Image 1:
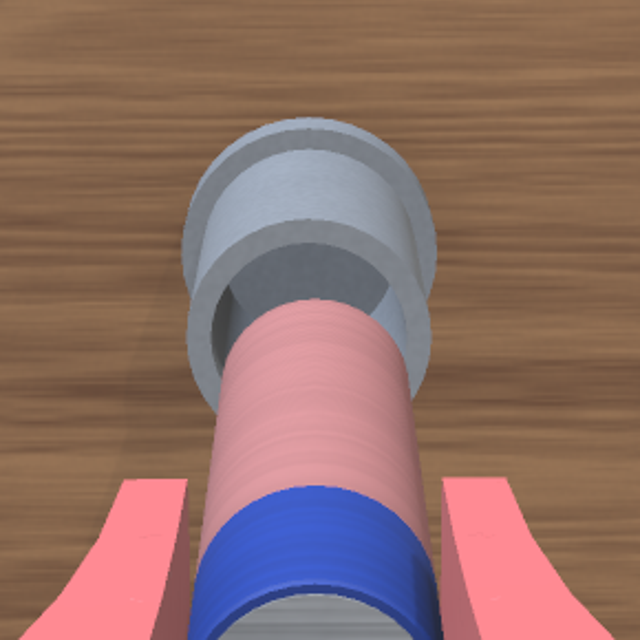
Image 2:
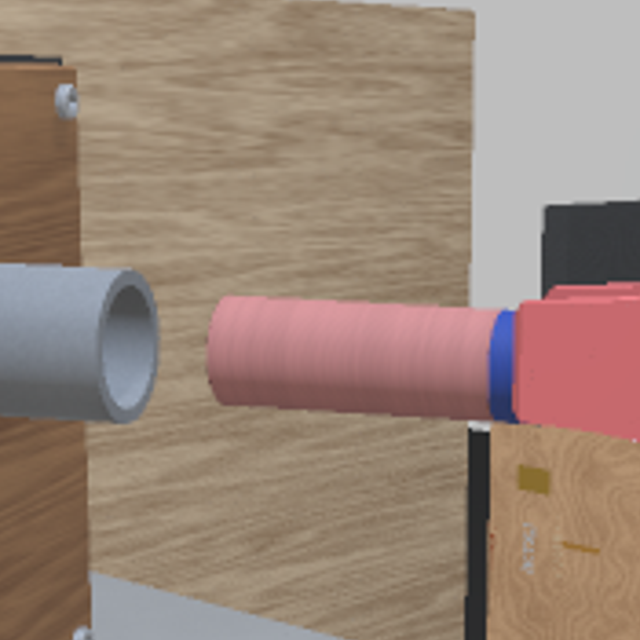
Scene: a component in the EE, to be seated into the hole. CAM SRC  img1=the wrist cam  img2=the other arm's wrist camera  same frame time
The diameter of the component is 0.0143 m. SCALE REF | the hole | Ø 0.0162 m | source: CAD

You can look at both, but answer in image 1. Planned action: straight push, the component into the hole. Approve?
Yes. It's lined up and straight, so push it straight in.
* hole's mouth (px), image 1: [308, 337]
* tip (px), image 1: [315, 388]
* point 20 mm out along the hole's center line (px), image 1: [308, 423]
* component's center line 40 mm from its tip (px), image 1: [315, 625]
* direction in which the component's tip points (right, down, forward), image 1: [0.00, -0.15, 0.99]
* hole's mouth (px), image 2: [129, 347]
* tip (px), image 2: [224, 350]
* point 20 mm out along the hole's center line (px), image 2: [274, 355]
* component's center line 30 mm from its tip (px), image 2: [448, 363]
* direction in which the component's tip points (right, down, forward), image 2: [-0.98, -0.07, 0.18]
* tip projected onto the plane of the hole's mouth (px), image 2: [130, 344]
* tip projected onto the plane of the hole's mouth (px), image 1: [315, 335]
